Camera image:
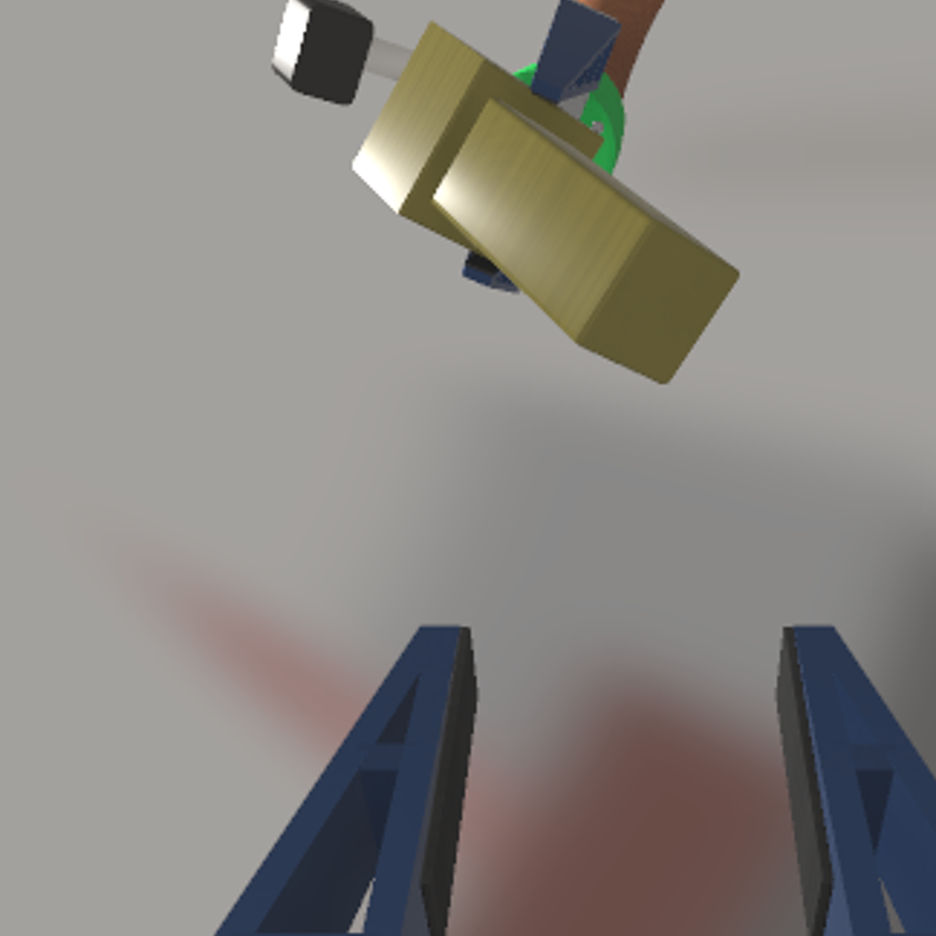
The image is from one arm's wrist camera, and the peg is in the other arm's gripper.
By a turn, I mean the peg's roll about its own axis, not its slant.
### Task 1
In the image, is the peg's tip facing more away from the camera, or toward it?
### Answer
Toward

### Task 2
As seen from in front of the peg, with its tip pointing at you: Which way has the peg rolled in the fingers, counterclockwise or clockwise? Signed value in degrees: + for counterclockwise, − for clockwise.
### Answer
-12

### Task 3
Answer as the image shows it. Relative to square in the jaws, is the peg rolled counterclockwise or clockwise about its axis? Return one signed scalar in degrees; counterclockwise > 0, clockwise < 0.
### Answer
-12

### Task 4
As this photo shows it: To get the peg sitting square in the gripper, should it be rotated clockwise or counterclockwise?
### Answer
Counterclockwise

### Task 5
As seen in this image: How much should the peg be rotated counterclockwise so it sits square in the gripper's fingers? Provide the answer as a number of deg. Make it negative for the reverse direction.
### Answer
12
